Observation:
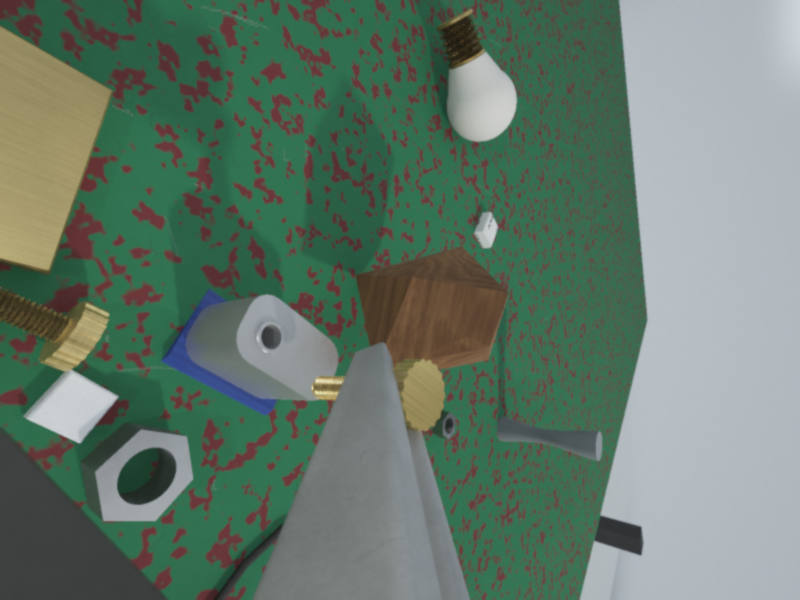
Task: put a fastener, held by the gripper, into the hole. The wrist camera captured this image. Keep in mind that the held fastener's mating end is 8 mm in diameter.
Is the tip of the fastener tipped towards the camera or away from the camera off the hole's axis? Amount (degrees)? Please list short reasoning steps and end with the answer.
If it were straight, the fastener would be seen about 44° from end-on
It's seen about 38° from end-on
Its back end leans 44 - 38 = 6° towards the camera, so its tip points away from the camera
Answer: Away, 6 degrees
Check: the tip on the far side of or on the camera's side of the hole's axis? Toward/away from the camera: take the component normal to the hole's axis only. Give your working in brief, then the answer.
Tip at [320, 387], hole at [271, 336]
Gap along the axis ≈ 11.0 mm
Pushed straight in, it lands at [298, 386]
Its miss has a component of 27.2 px away from the camera
Scale that way ≈ 2.29 px/mm
Offset = 27.2 / 2.29 = 11.9 mm
Answer: Far side
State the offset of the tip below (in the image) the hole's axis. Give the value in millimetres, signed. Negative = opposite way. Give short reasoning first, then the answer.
Tip at [320, 387], hole at [271, 336]
Gap along the axis ≈ 11.0 mm
Pushed straight in, it lands at [298, 386]
Its miss has a component of 50.9 px down in the image
Scale that way ≈ 2.89 px/mm
Offset = 50.9 / 2.89 = 17.6 mm
Answer: 17.6
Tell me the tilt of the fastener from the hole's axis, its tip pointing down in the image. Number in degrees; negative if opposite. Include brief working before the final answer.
Tip at [320, 387]
30 mm back along its center line: [384, 391]
If it were straight, that would be at [391, 388]
The difference has a component of 2.4 px down in the image
At about 3.42 px/mm, that's 2.4 / 3.42 = 0.7 mm
Its back end leans asin(0.7 / 30) = 1° that way, so its tip points up in the image
Answer: -1
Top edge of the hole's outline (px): [271, 324]
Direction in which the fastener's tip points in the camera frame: [-0.76, 0.09, 0.65]
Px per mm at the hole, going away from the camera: 2.4
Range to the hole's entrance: 14.7 cm
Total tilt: 6 degrees
